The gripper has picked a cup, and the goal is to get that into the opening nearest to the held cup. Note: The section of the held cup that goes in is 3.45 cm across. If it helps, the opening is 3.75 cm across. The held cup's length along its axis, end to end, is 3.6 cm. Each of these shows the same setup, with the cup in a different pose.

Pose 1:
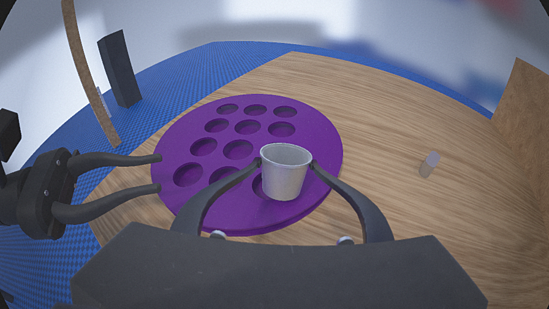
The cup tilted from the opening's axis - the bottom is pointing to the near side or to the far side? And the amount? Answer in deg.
near side, 18°

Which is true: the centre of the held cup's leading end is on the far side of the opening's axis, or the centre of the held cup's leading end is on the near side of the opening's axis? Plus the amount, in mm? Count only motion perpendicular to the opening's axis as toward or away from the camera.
near side, 12.4 mm

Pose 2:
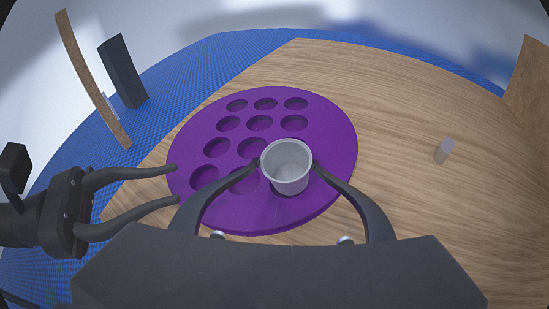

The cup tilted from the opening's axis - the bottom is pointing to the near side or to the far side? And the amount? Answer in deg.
far side, 8°

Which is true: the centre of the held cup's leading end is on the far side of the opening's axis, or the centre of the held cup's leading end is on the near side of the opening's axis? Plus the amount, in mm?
near side, 0.2 mm

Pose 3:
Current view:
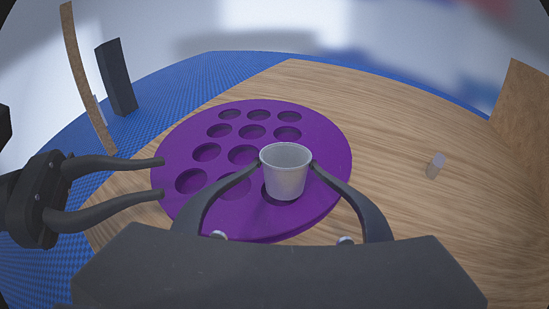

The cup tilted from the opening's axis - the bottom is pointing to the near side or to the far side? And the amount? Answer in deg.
near side, 10°

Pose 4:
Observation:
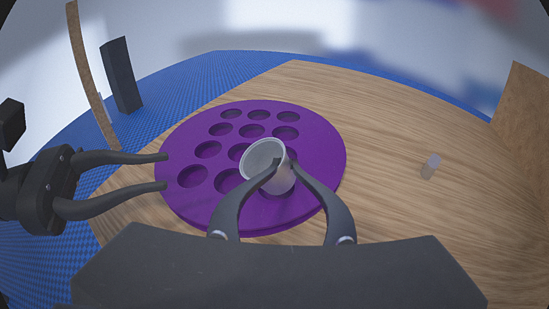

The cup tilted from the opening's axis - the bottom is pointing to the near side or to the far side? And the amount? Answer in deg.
far side, 10°

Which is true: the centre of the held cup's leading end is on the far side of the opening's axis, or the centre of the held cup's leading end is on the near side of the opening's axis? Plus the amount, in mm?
near side, 0.1 mm

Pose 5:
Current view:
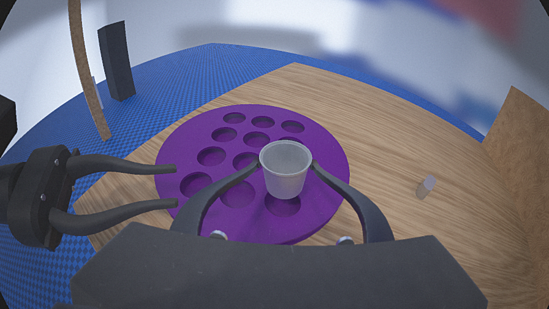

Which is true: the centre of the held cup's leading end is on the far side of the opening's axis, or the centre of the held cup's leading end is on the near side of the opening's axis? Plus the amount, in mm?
far side, 5.4 mm

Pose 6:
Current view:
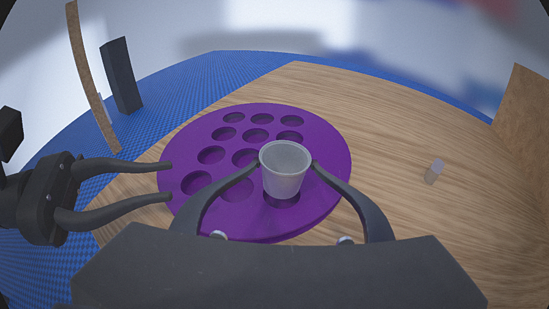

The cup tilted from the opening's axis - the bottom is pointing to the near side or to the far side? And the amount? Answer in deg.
0°

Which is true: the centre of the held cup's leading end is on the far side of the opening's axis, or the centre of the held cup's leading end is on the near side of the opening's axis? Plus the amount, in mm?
far side, 1.2 mm

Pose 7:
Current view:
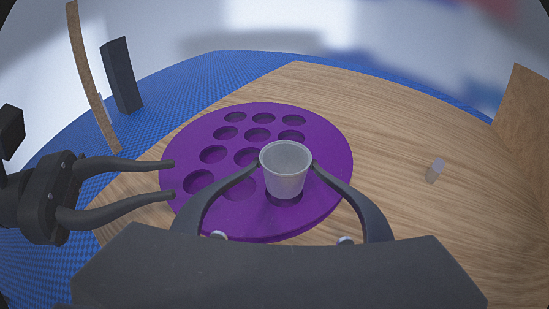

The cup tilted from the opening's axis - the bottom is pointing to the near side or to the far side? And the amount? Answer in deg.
0°

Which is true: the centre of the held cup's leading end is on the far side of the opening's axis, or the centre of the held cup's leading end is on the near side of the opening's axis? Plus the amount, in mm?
0.0 mm
